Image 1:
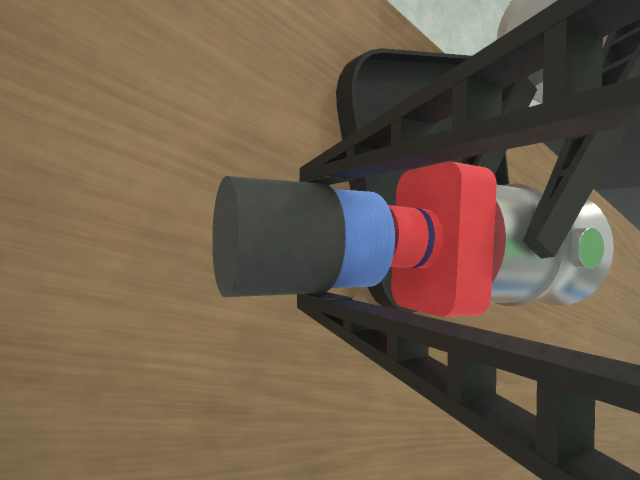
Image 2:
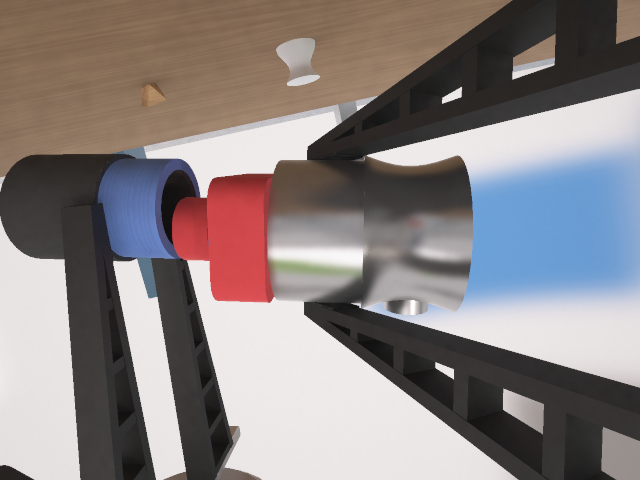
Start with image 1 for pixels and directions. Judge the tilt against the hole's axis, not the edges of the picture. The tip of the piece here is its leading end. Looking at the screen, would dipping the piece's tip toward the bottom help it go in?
Yes
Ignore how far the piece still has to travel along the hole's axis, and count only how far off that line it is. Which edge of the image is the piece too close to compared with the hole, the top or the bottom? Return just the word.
top
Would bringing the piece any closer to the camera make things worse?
Yes
